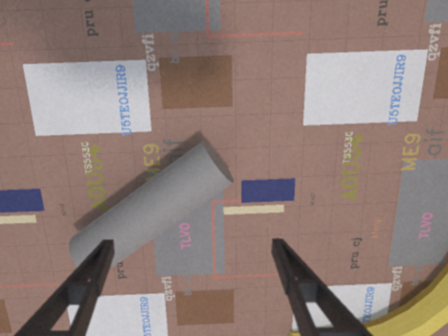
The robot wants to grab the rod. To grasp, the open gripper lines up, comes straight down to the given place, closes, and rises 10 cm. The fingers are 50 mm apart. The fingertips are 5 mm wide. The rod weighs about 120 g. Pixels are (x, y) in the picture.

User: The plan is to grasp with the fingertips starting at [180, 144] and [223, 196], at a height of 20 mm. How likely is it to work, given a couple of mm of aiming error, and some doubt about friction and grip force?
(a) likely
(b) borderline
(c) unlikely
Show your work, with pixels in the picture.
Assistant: Way in: clear.
The fingers overlap it by 16 mm from their tips.
Width at the pads: 35 mm
Once gripped, the pads press on it about 5° from head-on.
Weight: about 120 g
Center of mass: [150, 210], 49 mm horizontally from the middle of where it's gripped
The pads can hold that.
Answer: a
